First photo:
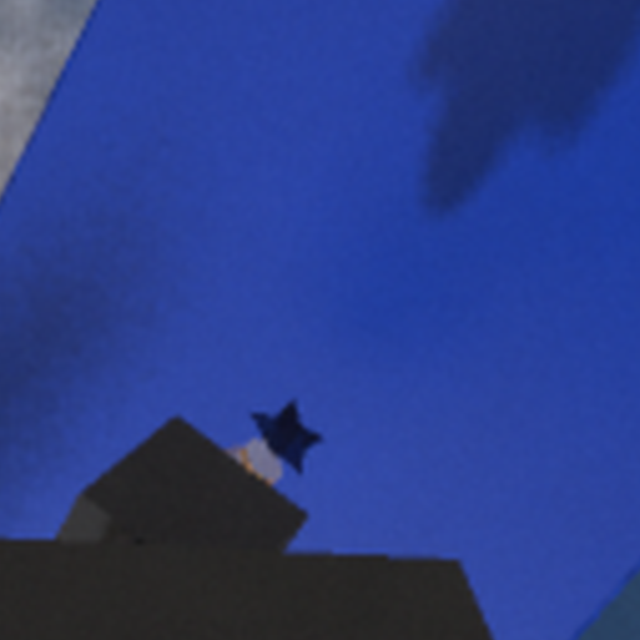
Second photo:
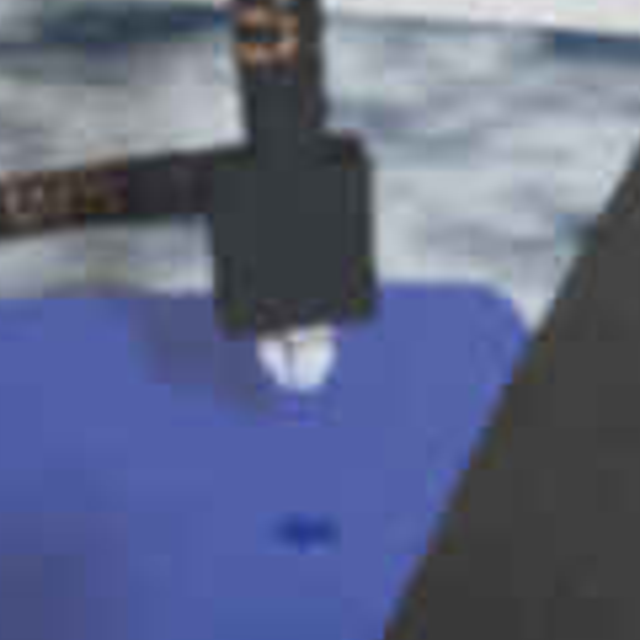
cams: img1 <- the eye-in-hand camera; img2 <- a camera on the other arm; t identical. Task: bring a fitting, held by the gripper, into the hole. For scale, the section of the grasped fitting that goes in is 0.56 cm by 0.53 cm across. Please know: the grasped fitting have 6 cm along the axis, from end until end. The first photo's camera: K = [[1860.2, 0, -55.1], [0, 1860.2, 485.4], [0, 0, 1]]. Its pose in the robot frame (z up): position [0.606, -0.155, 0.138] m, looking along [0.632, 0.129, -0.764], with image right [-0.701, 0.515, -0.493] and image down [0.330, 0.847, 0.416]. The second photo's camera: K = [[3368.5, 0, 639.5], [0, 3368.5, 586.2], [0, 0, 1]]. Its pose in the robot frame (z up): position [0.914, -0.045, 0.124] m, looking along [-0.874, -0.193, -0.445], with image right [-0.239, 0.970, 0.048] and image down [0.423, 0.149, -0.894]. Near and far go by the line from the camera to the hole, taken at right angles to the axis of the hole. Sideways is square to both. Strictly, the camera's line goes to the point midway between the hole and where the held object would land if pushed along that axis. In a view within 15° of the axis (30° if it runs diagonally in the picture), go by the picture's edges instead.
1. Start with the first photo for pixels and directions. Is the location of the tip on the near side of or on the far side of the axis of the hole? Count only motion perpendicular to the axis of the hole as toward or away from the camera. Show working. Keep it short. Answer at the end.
The first photo: tip at (262, 457), hole at (284, 436)
The second photo: tip at (300, 382), hole at (305, 531)
Let g be the gap along the axis, d the offset away from the first photo's camera, and s the offset to the right in the first photo
s ≈ -0.2 mm
In the first photo it looks 2.3 mm out along the axis: 0.53 g + 0.85 d = 2.3
In the second photo it looks 11.9 mm out along the axis: 0.9 g - 0.43 d + 0.02 s = 11.9
Solving: g = 11.2 mm, d = -4.3 mm
So: Near side

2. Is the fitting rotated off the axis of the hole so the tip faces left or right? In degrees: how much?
Right, 4°

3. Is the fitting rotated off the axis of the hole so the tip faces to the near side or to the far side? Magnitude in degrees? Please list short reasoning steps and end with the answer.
Tip at (262, 457)
10 mm back along its center line: (200, 513)
If it were straight, that would be at (212, 513)
The difference has a component of 8.3 px to the far side
At about 11.33 px/mm, that's 8.3 / 11.33 = 0.7 mm
Its tail end leans asin(0.7 / 10) = 4° that way, so its tip points to the near side
So: Near side, 4°

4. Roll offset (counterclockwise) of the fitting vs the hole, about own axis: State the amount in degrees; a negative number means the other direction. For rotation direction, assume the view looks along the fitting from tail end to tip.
1
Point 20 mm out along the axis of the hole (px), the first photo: (189, 543)
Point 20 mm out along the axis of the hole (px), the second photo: (306, 299)
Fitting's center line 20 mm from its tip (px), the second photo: (286, 152)
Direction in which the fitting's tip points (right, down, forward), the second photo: [0.00, 0.86, 0.52]
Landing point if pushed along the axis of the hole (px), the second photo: (300, 508)
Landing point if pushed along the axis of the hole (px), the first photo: (312, 401)

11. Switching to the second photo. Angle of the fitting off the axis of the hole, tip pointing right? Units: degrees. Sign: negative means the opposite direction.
3

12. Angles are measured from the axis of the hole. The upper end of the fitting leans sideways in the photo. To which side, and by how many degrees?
Left, 3°
